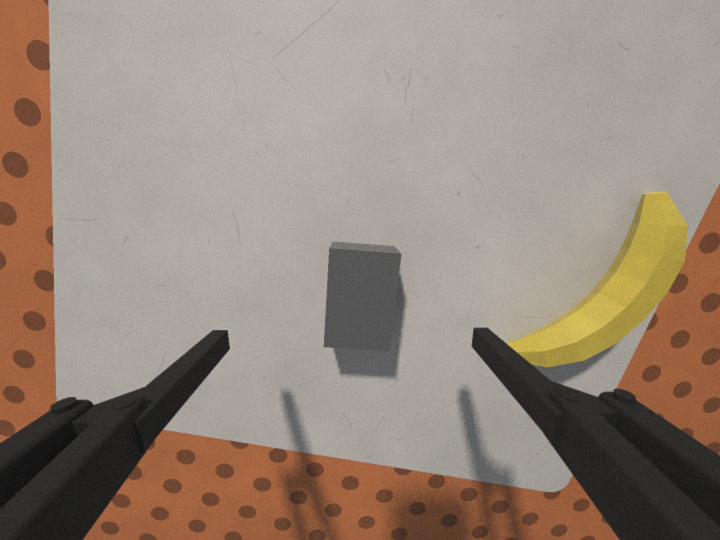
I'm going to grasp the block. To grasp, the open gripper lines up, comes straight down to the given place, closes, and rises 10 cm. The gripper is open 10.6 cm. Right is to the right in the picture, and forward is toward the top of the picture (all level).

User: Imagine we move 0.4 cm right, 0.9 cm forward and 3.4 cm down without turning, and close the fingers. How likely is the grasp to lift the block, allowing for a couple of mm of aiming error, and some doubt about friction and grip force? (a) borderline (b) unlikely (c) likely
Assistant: c
